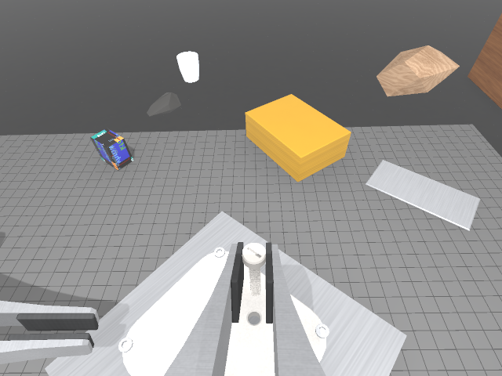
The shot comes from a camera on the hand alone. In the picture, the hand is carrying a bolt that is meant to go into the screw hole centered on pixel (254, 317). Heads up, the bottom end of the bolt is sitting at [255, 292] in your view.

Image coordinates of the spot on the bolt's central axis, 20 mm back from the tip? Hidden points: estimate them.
[254, 272]

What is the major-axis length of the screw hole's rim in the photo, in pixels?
13 px

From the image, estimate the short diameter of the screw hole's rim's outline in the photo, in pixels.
13 px

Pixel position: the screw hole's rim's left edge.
[247, 317]

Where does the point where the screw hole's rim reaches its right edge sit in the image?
[260, 317]

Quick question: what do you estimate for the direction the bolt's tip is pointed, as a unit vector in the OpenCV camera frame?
[0.03, 0.67, 0.74]

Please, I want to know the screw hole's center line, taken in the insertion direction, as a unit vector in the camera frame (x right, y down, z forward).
[0.03, 0.67, 0.74]

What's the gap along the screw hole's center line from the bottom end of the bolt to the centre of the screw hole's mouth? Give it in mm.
4.2 mm

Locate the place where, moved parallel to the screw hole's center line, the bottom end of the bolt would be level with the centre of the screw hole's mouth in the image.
[255, 295]

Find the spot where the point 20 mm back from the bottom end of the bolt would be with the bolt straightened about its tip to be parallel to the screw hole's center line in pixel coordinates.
[254, 272]

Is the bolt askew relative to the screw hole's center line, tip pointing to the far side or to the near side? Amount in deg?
0°

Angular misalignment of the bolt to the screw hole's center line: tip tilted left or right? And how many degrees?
0°

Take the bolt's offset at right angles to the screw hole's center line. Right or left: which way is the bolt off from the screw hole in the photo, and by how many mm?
Right, 1.4 mm

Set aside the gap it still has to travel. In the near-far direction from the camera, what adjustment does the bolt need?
Move it nearer the camera.

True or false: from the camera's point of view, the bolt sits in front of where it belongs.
False
